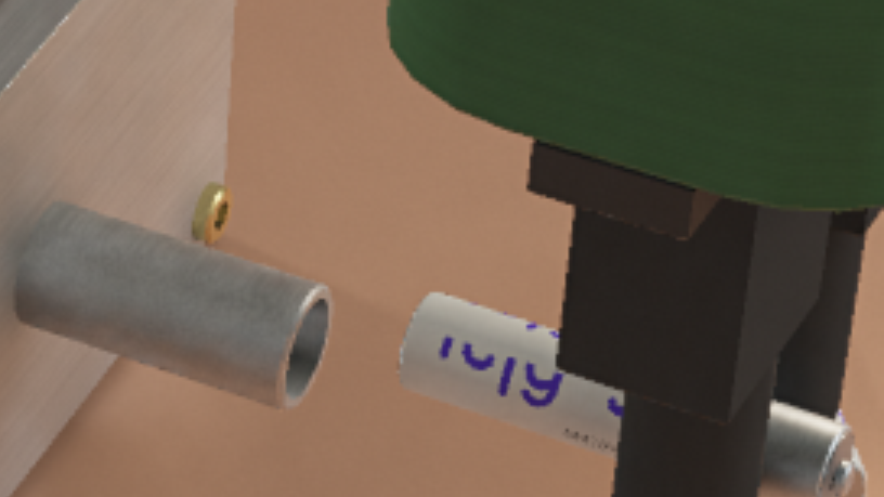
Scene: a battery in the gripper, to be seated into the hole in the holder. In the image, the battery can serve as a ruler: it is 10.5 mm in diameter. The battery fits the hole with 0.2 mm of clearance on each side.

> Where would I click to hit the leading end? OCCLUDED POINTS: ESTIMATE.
(417, 339)
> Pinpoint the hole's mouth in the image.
(307, 349)
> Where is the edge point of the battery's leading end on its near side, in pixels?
(403, 334)
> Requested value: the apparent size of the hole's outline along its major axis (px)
105 px
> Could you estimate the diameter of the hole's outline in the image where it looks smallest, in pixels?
30 px
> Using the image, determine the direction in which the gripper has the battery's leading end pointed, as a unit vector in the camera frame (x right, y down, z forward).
[-0.83, -0.26, 0.49]
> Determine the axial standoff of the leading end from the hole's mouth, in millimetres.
11.7 mm
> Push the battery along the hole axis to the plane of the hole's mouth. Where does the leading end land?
(310, 304)
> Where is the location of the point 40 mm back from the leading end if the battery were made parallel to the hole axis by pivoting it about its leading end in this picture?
(799, 463)
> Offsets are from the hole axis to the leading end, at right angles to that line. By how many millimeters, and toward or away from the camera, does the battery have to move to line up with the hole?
3.9 mm away from the camera.
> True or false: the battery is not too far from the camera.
True
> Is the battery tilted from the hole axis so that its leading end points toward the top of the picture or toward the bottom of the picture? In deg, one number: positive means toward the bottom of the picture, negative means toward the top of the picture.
0
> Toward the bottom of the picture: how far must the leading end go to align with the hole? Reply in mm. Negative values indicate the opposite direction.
+4.5
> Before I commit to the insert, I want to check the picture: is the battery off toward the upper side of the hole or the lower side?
It's off toward the upper side in the picture.
